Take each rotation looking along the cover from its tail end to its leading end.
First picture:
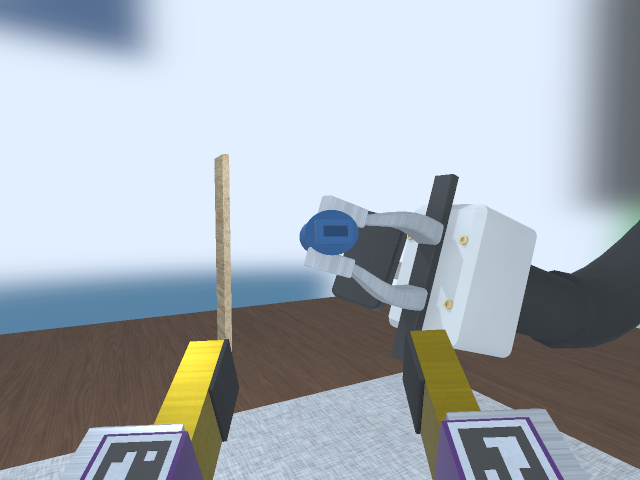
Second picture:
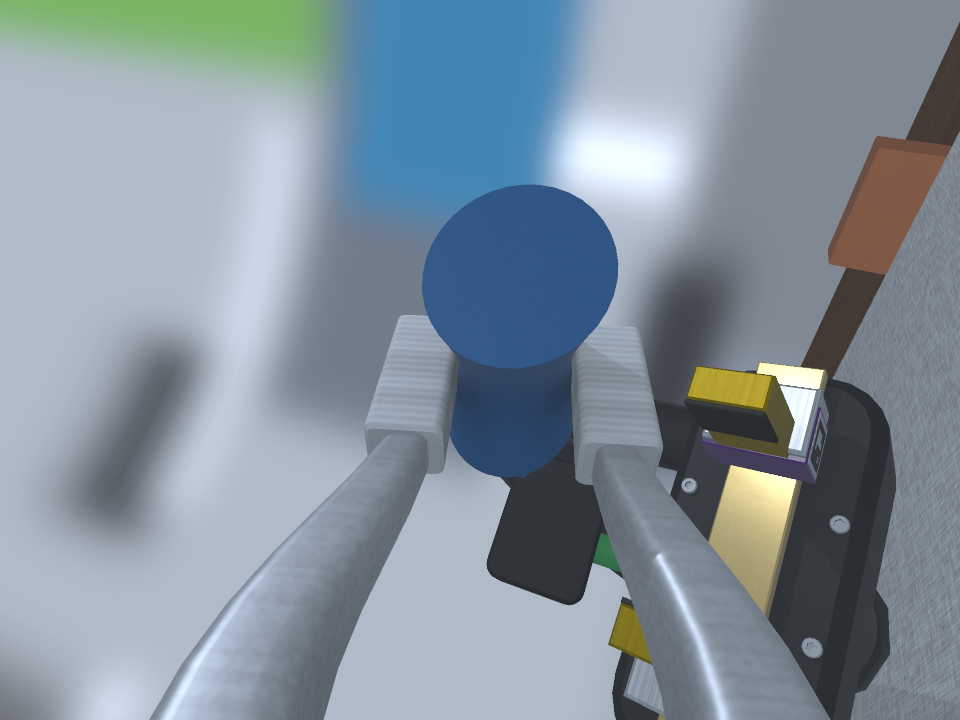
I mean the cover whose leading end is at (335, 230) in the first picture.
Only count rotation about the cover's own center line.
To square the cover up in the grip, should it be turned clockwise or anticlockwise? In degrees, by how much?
Anticlockwise, 16°
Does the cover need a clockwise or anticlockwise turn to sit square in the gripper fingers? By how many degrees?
Anticlockwise, 16°
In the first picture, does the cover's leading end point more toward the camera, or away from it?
Toward
